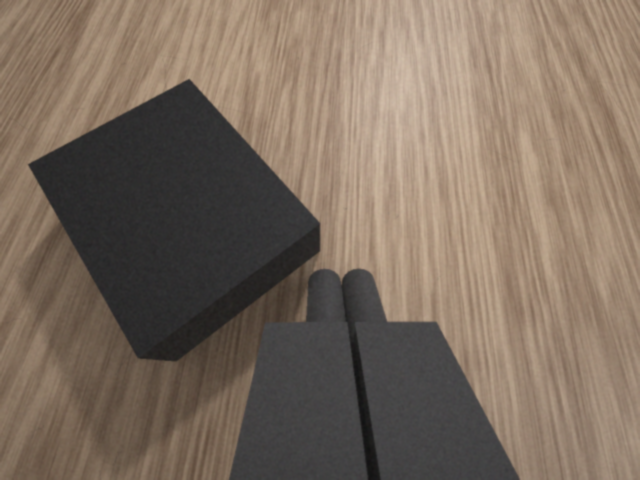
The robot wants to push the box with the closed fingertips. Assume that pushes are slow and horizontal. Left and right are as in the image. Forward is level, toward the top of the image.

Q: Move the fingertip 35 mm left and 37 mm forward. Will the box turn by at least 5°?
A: Yes.

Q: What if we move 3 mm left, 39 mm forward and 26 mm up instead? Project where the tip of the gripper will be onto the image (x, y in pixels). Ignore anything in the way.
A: [336, 172]

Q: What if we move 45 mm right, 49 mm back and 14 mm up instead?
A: [492, 432]
